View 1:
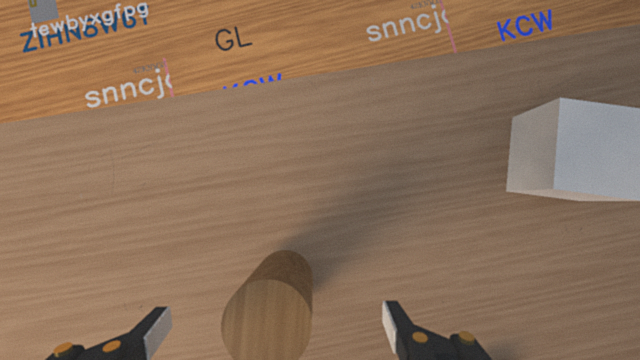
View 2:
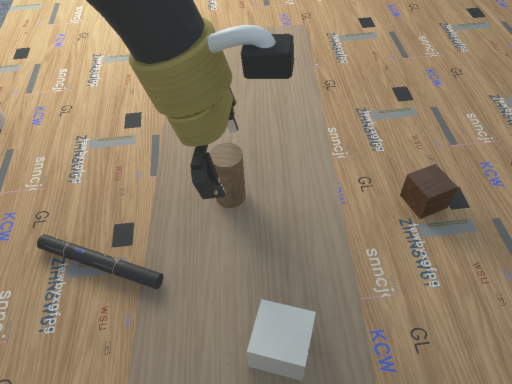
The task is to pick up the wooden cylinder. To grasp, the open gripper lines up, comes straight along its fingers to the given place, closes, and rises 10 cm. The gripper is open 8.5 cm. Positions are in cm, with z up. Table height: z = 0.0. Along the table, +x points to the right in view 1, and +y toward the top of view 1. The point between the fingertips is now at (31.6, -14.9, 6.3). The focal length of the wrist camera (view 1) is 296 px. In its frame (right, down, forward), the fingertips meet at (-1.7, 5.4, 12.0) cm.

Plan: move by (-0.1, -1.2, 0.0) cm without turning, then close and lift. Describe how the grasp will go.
It's held firmly, and lifts cleanly.

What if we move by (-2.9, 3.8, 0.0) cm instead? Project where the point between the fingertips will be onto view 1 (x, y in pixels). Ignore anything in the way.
(209, 219)

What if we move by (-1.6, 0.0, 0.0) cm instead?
(237, 314)
